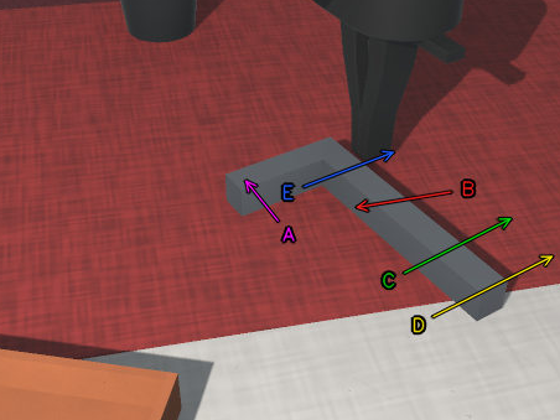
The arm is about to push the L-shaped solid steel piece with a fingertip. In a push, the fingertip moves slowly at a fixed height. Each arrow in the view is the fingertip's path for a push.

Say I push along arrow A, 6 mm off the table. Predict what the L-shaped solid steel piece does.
It slides, and turns clockwise by about 10° (seen from above).
